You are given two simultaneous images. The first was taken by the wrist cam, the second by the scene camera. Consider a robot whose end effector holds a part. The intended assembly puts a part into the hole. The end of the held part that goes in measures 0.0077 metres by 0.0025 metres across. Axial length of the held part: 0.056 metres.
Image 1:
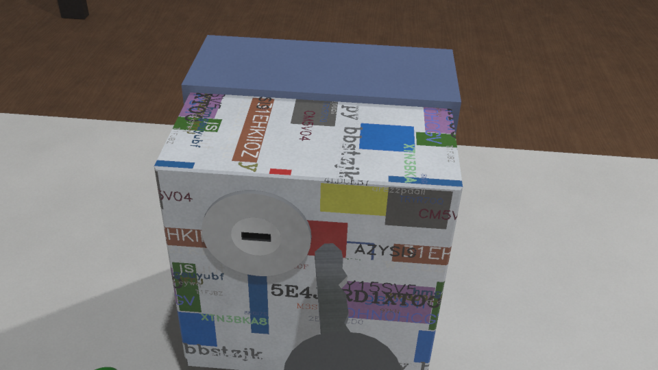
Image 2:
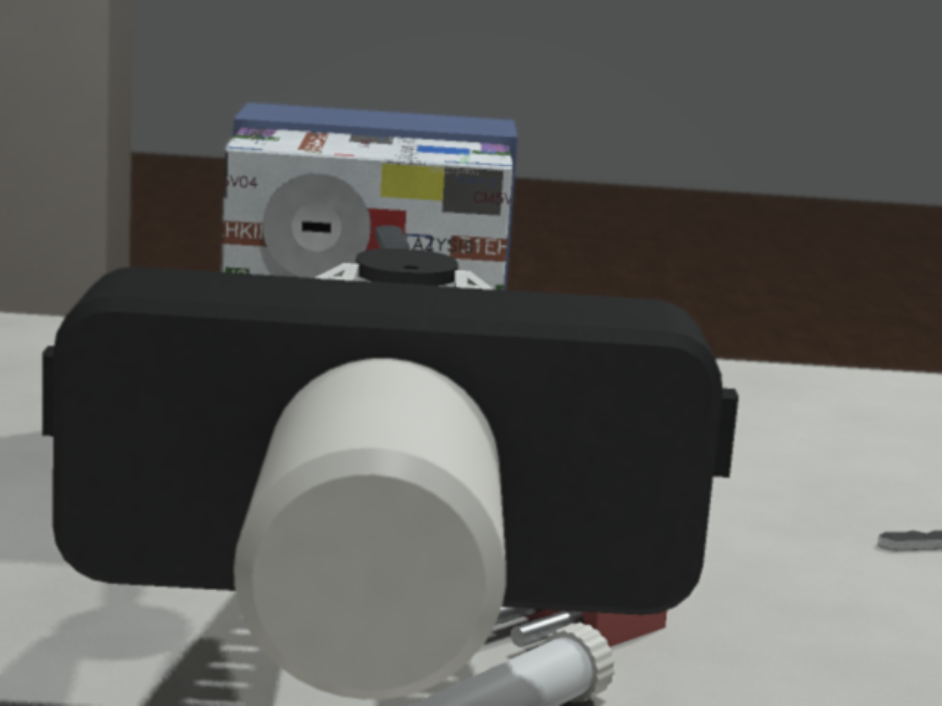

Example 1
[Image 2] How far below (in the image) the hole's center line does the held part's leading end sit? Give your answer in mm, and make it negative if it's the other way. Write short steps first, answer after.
Tip at [388, 229], hole at [316, 227]
Gap along the axis ≈ 3.2 mm
Pushed straight in, it lands at [388, 227]
Its miss has a component of 0.6 px toward the bottom of the picture
Scale that way ≈ 3.54 px/mm
Offset = 0.6 / 3.54 = 0.2 mm
Answer: 0.2
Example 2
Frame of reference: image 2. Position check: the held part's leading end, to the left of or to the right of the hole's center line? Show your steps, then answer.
Tip at [388, 229], hole at [316, 227]
Gap along the axis ≈ 3.2 mm
Pushed straight in, it lands at [388, 227]
Its miss has a component of 72.2 px right
Scale that way ≈ 3.6 px/mm
Offset = 72.2 / 3.6 = 20.1 mm
Answer: Right
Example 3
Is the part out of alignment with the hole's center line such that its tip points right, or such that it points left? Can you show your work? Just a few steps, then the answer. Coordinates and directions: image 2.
Tip at [388, 229]
50 mm back along its center line: [410, 273]
If it were straight, that would be at [380, 270]
The difference has a component of 29.5 px right
At about 4.02 px/mm, that's 29.5 / 4.02 = 7.3 mm
Its tail end leans asin(7.3 / 50) = 8° that way, so its tip points left
Answer: Left
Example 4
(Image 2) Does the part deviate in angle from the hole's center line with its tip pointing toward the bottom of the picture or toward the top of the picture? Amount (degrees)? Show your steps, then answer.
Tip at [388, 229]
50 mm back along its center line: [410, 273]
If it were straight, that would be at [380, 270]
The difference has a component of 3.6 px toward the bottom of the picture
At about 3.92 px/mm, that's 3.6 / 3.92 = 0.9 mm
Its tail end leans asin(0.9 / 50) = 1° that way, so its tip points toward the top of the picture
Answer: 1° up
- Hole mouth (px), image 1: [256, 236]
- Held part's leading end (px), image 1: [328, 246]
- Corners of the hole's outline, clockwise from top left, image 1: [241, 231], [270, 233], [271, 241], [241, 239]
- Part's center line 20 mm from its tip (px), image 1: [334, 303]
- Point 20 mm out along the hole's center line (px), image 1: [243, 290]
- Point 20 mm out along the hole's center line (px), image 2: [310, 242]
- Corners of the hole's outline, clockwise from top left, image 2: [302, 221], [331, 222], [330, 233], [301, 231]
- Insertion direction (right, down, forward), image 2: [-0.01, -0.27, 0.96]
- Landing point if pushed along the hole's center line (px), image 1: [329, 238]
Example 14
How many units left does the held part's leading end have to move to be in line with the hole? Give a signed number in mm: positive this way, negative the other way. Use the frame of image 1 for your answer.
19.6
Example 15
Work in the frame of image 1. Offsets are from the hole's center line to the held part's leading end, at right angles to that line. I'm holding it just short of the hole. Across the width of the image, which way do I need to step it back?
To the left.
